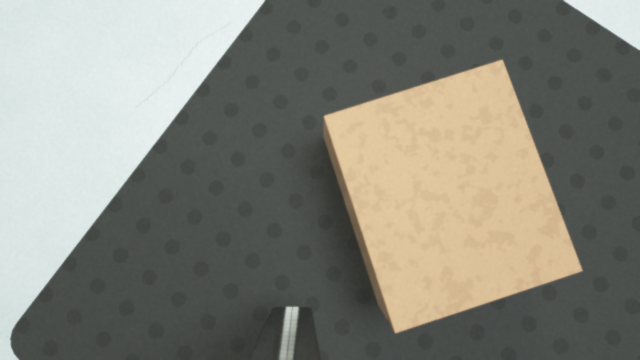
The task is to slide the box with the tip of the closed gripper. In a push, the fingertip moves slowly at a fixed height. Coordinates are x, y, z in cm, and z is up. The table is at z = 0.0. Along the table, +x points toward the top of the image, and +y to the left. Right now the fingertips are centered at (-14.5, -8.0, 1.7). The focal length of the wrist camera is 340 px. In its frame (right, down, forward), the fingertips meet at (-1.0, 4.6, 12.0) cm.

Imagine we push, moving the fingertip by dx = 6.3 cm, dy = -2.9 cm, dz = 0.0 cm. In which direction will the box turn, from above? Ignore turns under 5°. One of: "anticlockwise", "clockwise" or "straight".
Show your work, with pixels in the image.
The push goes from (292, 310) to (371, 134).
In the image, it goes mostly up.
The center of mass is at (434, 193).
The push's line passes left of the center of mass.
Pushing up, left of the center of mass, turns it clockwise.
Answer: clockwise

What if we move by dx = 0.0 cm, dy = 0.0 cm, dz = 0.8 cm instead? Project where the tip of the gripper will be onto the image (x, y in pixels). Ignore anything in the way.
(290, 317)

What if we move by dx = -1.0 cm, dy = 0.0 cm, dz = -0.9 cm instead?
(294, 332)

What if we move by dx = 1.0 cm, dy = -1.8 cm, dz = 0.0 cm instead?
(342, 281)
